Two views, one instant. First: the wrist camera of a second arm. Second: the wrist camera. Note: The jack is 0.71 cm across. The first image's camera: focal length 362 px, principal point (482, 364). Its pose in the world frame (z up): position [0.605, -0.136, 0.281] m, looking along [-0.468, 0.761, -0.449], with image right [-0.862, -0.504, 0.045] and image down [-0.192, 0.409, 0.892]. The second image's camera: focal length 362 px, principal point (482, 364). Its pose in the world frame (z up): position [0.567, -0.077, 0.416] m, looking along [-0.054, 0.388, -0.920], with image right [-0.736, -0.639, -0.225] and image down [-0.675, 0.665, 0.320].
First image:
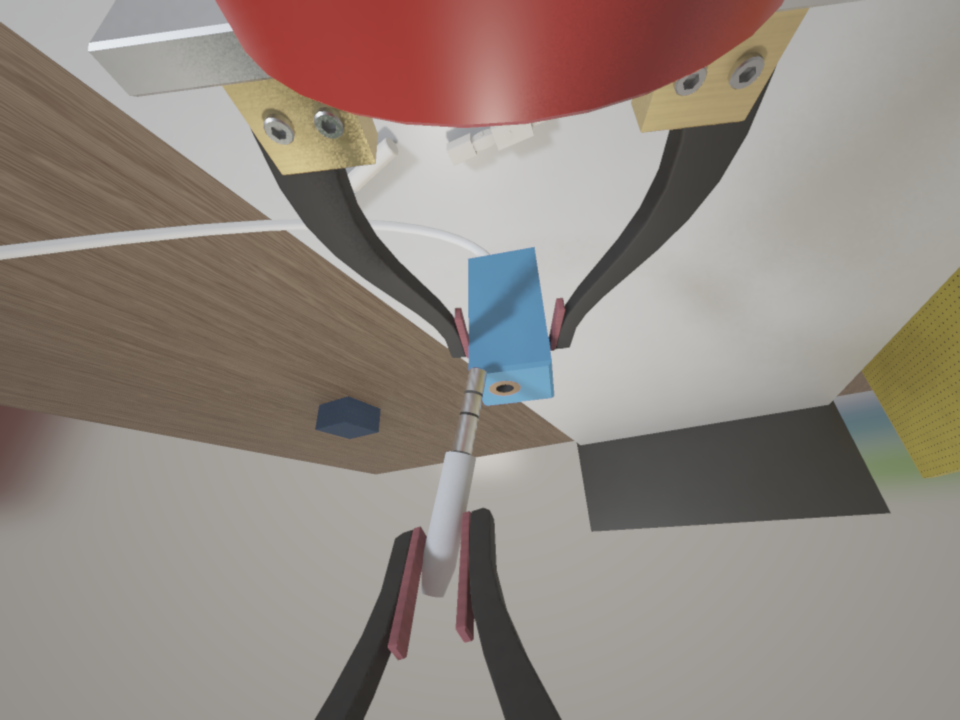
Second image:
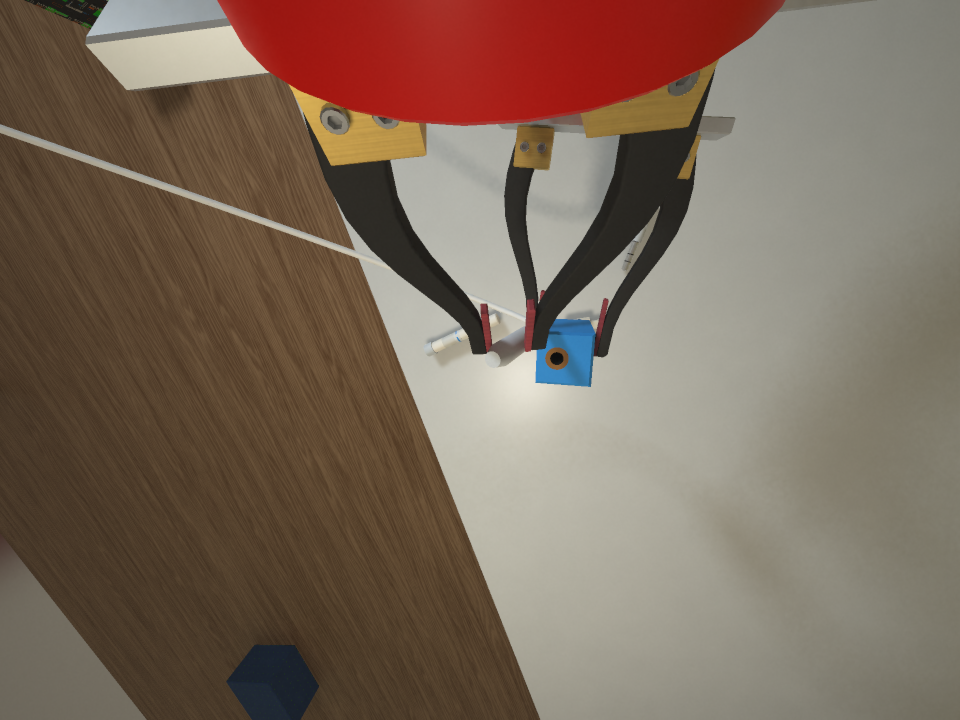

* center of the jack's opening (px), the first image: (504, 388)
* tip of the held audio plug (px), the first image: (478, 369)
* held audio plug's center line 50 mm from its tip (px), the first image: (447, 524)
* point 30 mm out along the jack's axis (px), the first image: (510, 465)
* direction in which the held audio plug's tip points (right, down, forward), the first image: [0.18, -0.90, 0.41]
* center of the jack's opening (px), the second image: (556, 358)
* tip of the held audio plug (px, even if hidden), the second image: (546, 323)
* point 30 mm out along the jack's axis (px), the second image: (554, 372)
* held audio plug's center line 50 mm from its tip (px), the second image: (510, 347)
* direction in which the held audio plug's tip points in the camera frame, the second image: [0.44, -0.29, 0.85]
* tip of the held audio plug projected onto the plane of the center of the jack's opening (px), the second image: (546, 323)
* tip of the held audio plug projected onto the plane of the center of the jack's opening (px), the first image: (478, 366)

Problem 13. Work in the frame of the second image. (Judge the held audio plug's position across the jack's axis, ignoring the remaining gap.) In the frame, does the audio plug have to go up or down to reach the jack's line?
It has to go down in the frame.

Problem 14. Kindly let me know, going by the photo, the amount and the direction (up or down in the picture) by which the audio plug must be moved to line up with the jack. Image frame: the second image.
Down, 18.9 mm

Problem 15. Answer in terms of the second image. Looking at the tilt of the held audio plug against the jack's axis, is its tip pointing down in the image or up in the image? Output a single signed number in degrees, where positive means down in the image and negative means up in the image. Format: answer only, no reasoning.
-5

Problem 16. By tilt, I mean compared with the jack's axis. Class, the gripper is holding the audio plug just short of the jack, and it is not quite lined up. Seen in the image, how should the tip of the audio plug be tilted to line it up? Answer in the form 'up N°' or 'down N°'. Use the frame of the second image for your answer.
down 5°

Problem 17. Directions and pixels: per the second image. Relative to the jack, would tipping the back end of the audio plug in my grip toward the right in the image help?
Yes

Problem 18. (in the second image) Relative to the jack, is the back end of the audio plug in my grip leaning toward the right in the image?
No

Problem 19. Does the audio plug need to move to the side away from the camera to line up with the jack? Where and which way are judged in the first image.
Yes

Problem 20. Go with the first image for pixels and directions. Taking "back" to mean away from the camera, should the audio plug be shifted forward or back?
back
